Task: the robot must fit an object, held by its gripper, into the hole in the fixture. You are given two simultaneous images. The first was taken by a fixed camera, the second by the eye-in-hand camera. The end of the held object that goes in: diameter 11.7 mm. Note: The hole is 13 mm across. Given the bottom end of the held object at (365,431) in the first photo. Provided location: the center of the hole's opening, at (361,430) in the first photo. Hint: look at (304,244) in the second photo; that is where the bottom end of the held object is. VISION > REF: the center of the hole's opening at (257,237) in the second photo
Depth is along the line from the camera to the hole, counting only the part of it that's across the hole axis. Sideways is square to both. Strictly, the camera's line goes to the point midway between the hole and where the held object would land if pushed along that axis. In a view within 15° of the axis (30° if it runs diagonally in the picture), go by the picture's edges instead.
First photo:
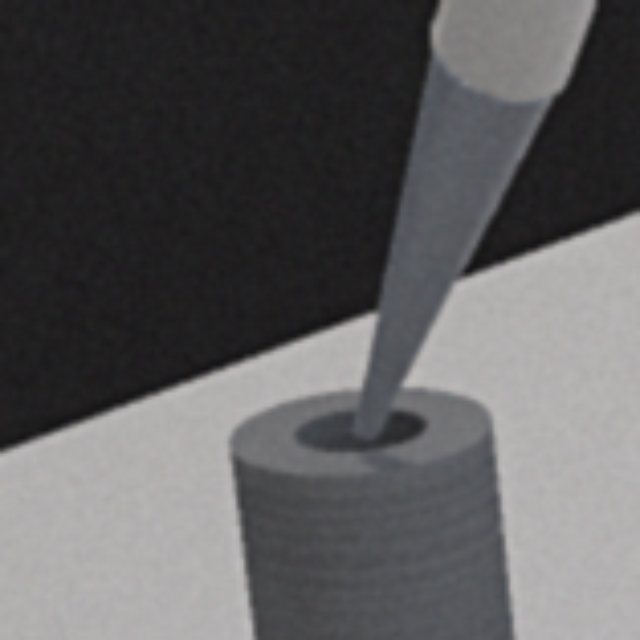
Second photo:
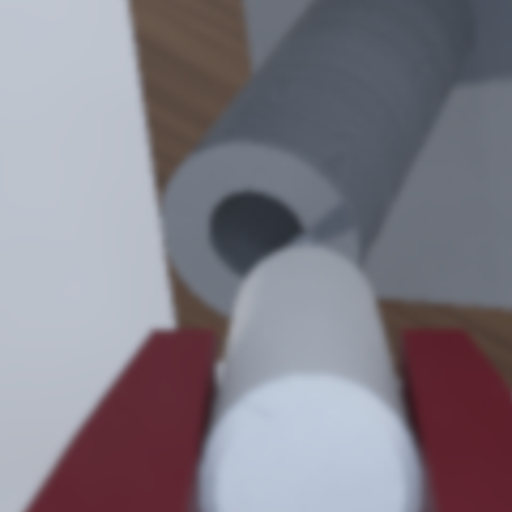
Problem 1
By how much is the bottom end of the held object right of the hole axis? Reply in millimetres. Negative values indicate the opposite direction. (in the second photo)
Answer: +5.2
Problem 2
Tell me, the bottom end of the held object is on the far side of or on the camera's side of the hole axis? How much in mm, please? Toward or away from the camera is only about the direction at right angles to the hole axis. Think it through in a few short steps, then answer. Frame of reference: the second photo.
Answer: The second photo: tip at (304,244), hole at (257,237)
The first photo: tip at (365,431), hole at (361,430)
Let g be the gap along the axis, d the offset away from the second photo's camera, and s the offset to the right in the second photo
s ≈ 5.2 mm
In the second photo it looks -2.4 mm out along the axis: 0.6 g + 0.8 d - 0.02 s = -2.4
In the first photo it looks -0.2 mm out along the axis: 0.95 g + 0.2 d - 0.26 s = -0.2
Solving: g = 2.2 mm, d = -4.5 mm
Answer: 4.5 mm to the camera's side
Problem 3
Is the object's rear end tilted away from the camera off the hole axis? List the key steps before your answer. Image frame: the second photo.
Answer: If it were straight, the object would be seen about 36° from end-on
It's seen about 8° from end-on
Its rear end leans 36 - 8 = 28° towards the camera, so its tip points away from the camera
Answer: no
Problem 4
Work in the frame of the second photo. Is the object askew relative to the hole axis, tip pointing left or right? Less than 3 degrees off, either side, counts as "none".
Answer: left
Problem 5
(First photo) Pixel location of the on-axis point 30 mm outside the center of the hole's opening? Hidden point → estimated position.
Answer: (327,133)
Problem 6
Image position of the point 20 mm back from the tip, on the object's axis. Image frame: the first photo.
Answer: (421,273)
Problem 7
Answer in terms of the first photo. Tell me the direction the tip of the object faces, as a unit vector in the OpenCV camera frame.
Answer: [-0.37, 0.67, 0.64]
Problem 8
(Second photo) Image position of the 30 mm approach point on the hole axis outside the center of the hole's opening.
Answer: (164,382)
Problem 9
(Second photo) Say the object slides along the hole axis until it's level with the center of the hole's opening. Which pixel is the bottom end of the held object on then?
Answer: (309,235)
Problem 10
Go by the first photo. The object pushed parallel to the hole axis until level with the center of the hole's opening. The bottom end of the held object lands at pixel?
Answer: (367,452)
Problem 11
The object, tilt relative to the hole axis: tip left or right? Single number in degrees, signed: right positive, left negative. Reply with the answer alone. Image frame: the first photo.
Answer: -20
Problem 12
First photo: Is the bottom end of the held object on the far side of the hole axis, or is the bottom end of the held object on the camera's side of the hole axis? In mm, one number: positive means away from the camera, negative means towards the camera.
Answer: -6.9
